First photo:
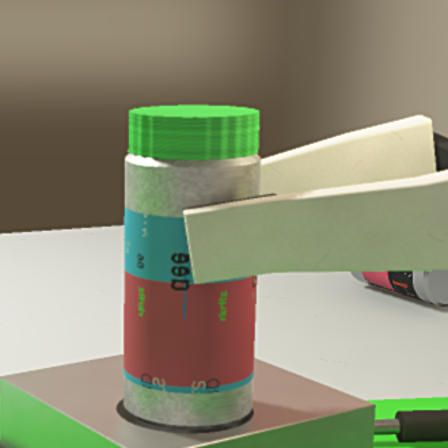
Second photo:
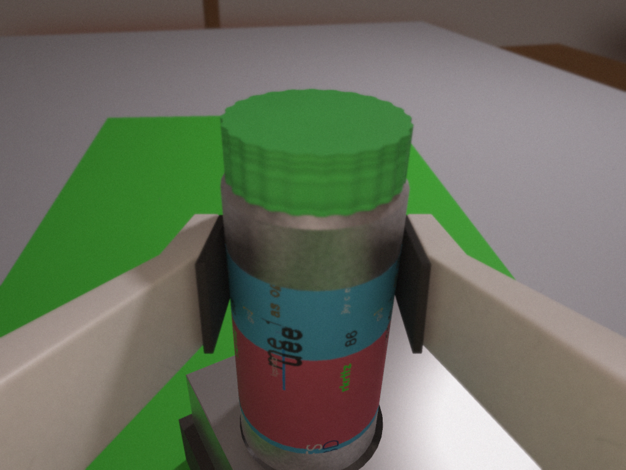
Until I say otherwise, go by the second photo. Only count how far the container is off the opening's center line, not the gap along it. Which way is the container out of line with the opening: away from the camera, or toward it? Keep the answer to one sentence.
It is out of line toward the camera.
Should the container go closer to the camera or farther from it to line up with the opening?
Farther
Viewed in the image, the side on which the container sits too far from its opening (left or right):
Left
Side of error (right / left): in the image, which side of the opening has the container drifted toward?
Left
